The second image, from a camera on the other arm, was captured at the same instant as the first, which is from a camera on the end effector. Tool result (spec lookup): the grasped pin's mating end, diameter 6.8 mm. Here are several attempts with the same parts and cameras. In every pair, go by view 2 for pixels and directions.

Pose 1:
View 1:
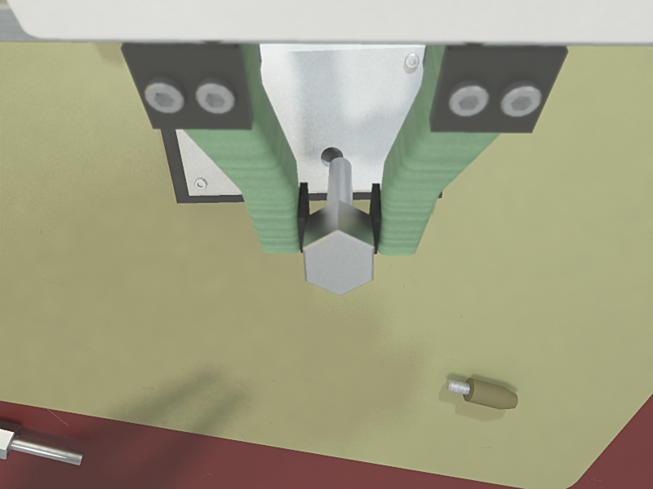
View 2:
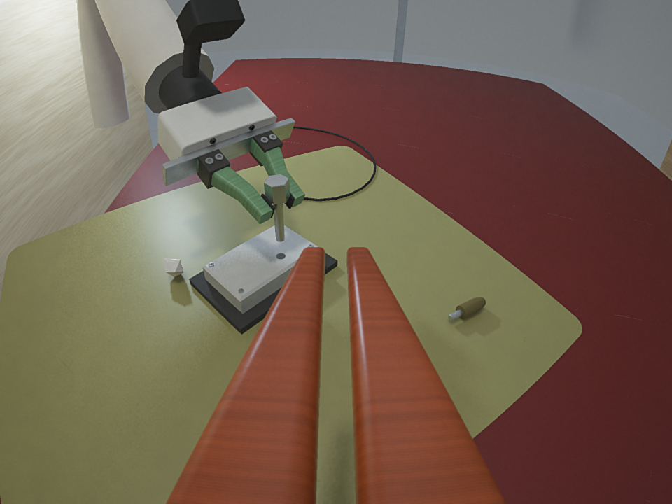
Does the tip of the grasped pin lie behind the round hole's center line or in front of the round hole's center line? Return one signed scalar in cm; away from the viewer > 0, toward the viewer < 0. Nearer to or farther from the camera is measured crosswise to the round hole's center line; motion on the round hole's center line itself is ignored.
0.37
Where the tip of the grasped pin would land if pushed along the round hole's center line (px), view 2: (281, 253)

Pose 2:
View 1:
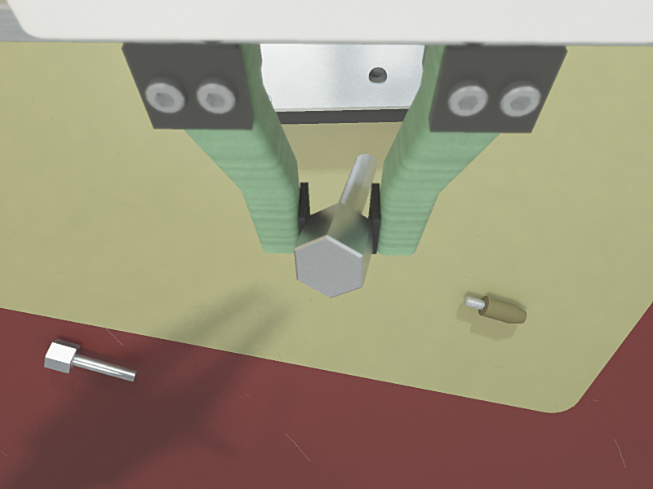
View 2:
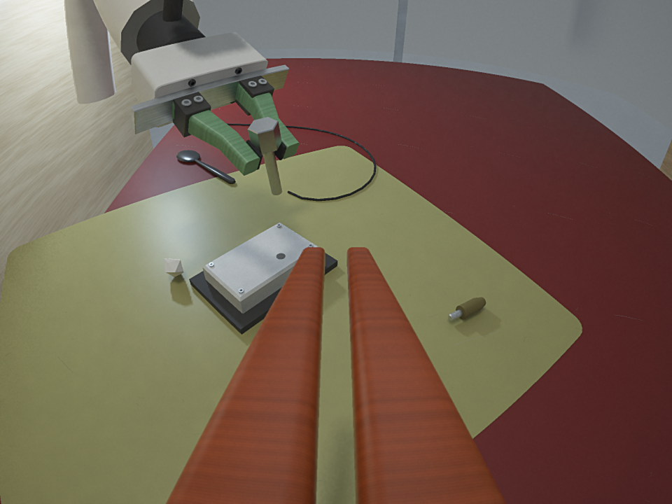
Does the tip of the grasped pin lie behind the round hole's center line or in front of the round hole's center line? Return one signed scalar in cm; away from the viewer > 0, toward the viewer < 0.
-1.13
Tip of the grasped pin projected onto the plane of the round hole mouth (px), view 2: (282, 266)

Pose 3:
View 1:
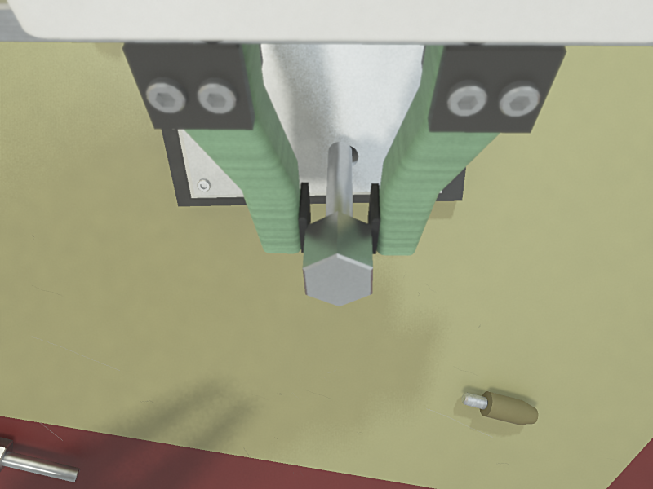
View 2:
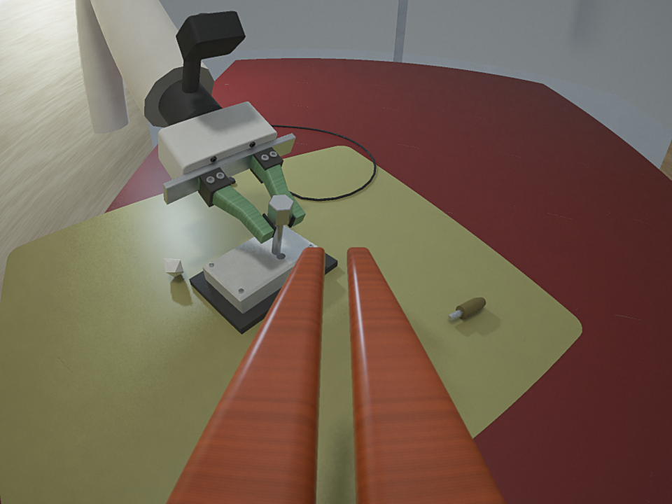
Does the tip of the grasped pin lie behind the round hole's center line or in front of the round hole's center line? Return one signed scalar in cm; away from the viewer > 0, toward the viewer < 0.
0.15
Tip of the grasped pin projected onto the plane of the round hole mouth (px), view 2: (276, 255)
